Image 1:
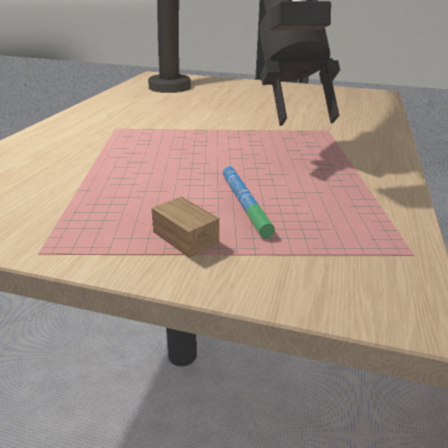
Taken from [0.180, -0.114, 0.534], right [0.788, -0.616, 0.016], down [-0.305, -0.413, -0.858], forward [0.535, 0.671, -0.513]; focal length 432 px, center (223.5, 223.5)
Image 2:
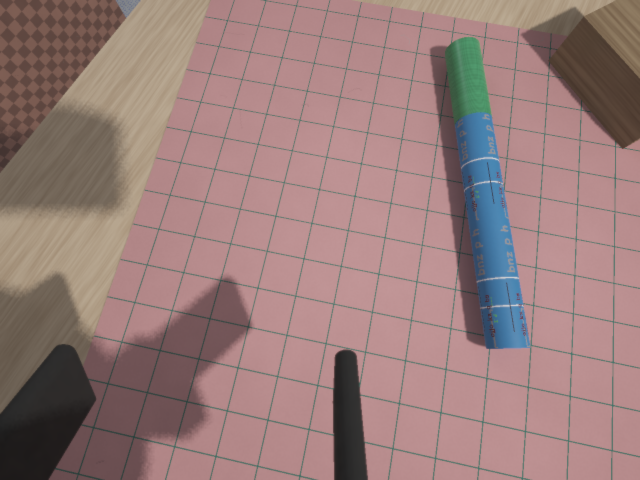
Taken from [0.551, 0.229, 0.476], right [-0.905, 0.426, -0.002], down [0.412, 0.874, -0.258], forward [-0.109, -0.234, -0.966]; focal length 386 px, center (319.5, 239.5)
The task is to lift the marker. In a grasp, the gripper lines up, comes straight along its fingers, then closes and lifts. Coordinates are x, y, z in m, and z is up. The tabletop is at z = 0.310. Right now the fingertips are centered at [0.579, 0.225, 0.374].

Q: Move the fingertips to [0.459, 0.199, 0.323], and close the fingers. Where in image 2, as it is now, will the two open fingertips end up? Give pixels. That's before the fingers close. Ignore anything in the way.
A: [415, 180] and [558, 182]

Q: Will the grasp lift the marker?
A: Yes

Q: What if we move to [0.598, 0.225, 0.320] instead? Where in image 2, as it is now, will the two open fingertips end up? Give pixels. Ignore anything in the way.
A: [123, 384] and [284, 387]

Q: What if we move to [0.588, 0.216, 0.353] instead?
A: [94, 355] and [294, 358]
